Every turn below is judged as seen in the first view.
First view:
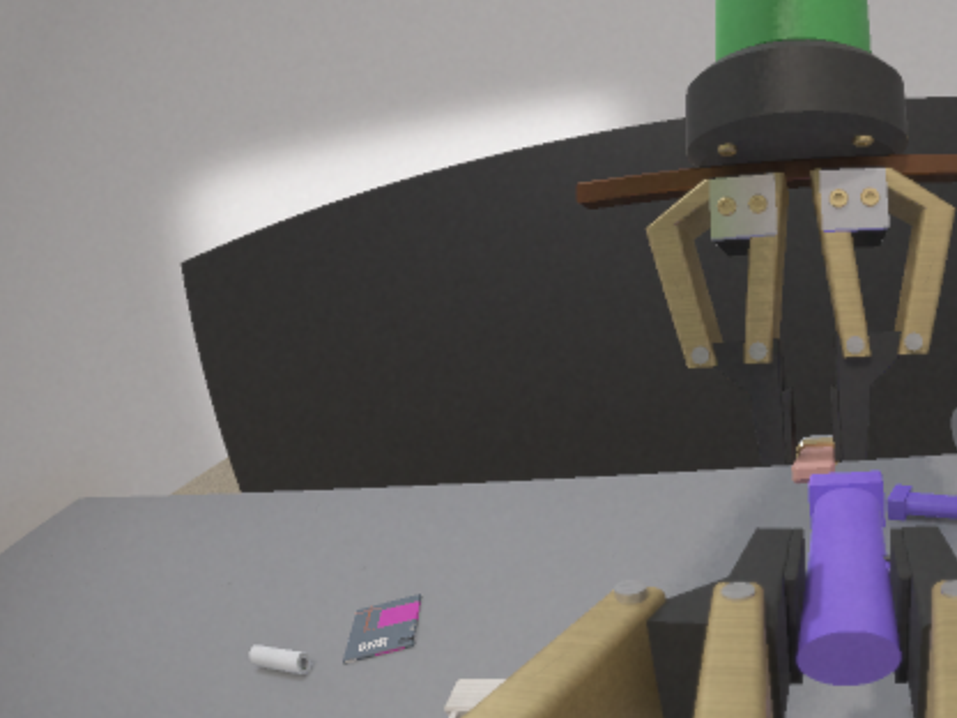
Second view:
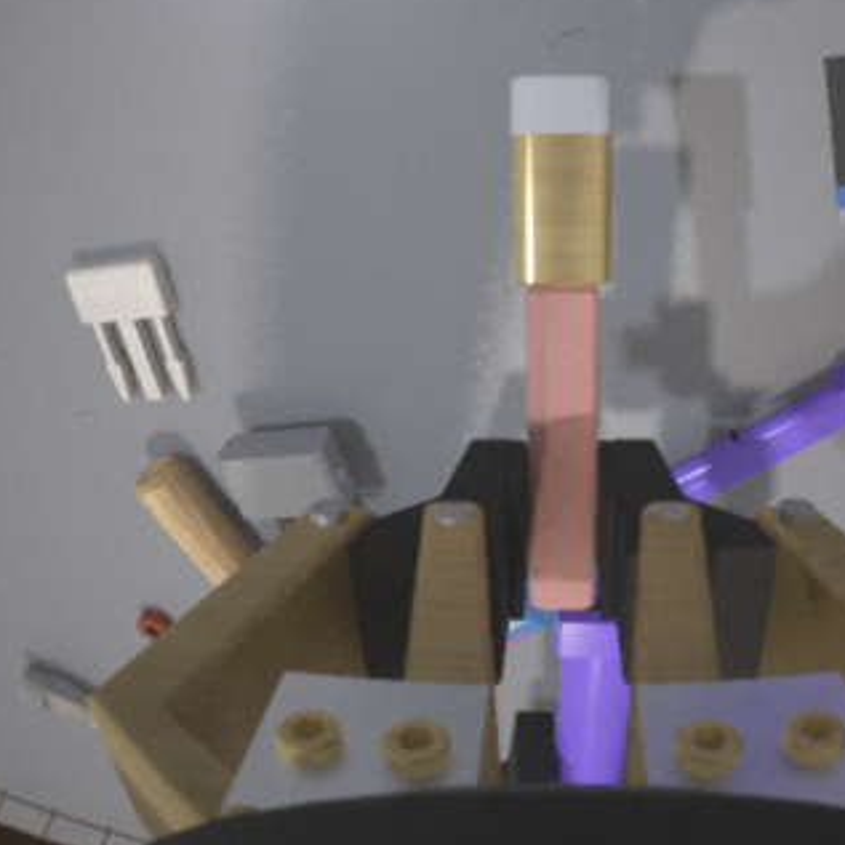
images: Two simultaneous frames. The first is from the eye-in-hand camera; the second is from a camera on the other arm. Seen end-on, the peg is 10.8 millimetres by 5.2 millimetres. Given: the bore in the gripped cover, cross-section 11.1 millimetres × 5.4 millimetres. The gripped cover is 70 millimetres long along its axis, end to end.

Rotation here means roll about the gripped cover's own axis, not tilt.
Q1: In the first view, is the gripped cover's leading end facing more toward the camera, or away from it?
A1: Away
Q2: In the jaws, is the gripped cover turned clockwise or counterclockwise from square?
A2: Counterclockwise
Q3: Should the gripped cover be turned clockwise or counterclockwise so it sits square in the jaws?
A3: Clockwise
